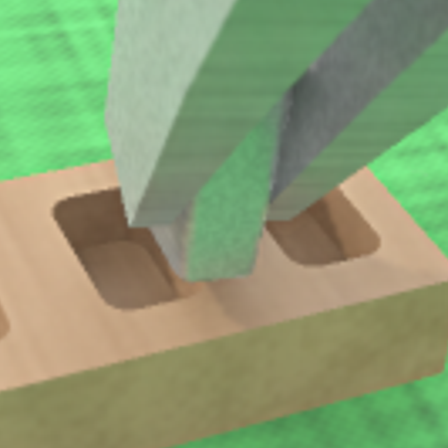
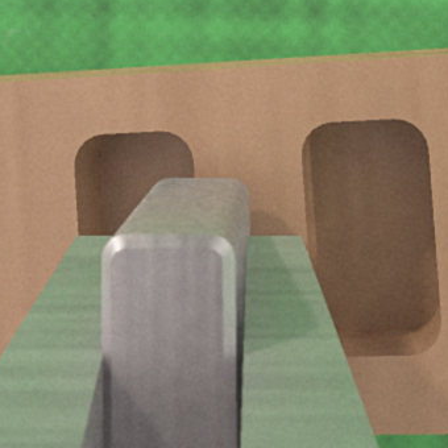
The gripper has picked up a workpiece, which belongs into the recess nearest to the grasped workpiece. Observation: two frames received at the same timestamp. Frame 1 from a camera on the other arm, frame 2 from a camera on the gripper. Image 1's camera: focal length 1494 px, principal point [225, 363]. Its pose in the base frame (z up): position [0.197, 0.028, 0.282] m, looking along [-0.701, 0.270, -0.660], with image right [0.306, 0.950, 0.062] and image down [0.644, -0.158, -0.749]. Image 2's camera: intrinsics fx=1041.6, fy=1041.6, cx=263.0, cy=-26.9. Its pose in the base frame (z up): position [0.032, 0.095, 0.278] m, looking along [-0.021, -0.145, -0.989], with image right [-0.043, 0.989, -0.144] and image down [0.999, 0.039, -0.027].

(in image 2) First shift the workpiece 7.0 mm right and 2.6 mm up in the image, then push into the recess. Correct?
No. That move goes the wrong way. Tilt the workpiece's back end 7 degrees left, pivoting on its leading end. Turn it 3 degrees counterclockwise, as seen from its back end. Move the workpiece 7.0 mm left and 2.6 mm up in the image. Then slide it straight in.
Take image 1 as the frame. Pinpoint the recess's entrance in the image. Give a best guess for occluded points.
[126, 245]
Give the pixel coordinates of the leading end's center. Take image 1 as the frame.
[189, 234]
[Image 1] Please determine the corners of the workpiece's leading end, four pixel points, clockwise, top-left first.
[132, 193], [193, 189], [249, 277], [183, 283]
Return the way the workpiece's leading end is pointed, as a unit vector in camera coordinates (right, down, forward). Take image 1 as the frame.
[-0.17, 0.77, 0.61]
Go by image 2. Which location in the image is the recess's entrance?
[138, 246]
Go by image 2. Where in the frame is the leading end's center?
[201, 280]
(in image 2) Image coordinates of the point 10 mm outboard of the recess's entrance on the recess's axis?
[110, 271]
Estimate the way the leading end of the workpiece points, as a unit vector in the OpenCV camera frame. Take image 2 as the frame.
[0.03, 0.04, 1.00]
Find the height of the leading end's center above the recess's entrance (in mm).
2.2 mm
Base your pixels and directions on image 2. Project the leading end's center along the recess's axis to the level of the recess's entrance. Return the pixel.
[205, 274]
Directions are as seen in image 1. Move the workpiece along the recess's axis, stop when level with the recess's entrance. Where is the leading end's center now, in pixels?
[188, 248]
